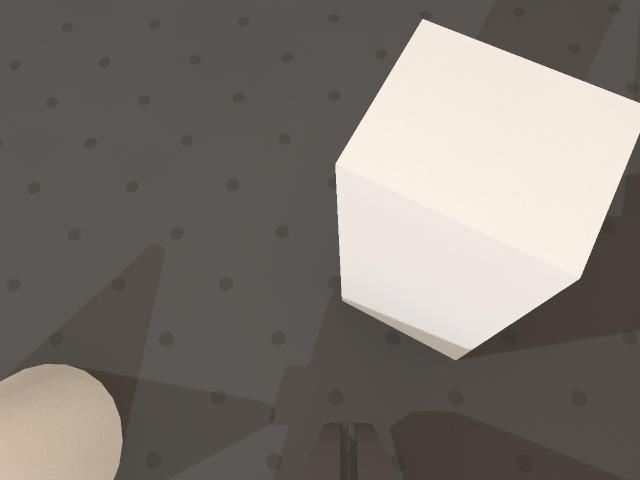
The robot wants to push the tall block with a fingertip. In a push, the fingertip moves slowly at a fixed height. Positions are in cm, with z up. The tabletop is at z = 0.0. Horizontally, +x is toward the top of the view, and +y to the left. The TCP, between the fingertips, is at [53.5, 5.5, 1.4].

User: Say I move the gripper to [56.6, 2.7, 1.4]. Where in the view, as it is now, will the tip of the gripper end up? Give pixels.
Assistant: [461, 293]

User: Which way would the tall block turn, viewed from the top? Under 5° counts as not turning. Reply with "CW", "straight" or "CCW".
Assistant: CCW

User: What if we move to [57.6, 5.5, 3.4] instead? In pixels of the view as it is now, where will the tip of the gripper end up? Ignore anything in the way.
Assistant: [344, 230]
